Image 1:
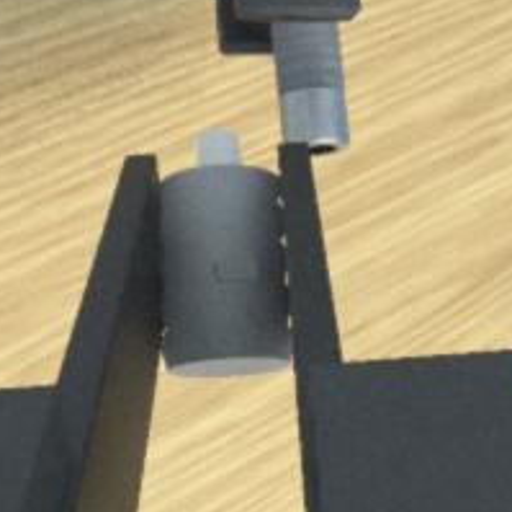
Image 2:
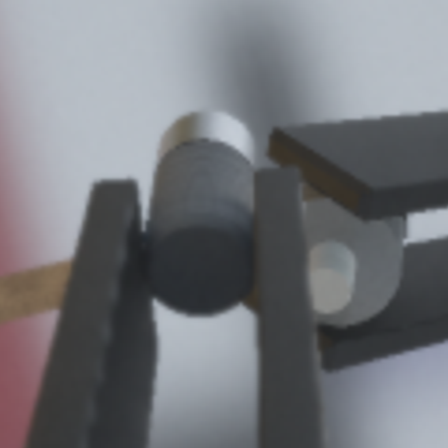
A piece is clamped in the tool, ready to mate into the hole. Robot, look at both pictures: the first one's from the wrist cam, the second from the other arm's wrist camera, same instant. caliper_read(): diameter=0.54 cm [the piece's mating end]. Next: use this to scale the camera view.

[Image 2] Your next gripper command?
Swing the piece's back end 8° left and 3° towards the camera, pivoting on its tip. Shift the piece 11.3 mm left and 15.7 mm towards the camera. Then push it straight in.
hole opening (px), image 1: (316, 150)
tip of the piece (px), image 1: (217, 136)
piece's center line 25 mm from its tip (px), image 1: (227, 338)
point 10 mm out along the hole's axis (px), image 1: (323, 220)
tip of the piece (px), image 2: (325, 290)
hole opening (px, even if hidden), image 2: (207, 156)
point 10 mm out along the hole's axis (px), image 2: (209, 119)
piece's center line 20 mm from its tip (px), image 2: (341, 216)
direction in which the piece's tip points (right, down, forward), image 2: [-0.11, 0.42, -0.90]
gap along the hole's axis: 0.5 mm
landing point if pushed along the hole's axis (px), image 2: (326, 293)
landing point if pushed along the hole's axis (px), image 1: (217, 132)
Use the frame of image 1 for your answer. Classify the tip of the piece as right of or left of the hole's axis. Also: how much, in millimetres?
left, 12.9 mm
